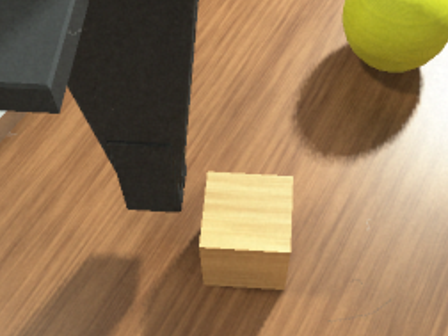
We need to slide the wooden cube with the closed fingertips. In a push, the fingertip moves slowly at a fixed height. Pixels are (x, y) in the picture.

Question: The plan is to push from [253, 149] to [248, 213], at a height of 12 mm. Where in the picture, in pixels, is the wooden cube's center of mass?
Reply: [247, 232]

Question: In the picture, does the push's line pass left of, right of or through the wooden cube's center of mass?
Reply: Through it

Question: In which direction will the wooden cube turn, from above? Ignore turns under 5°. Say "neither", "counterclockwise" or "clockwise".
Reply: neither
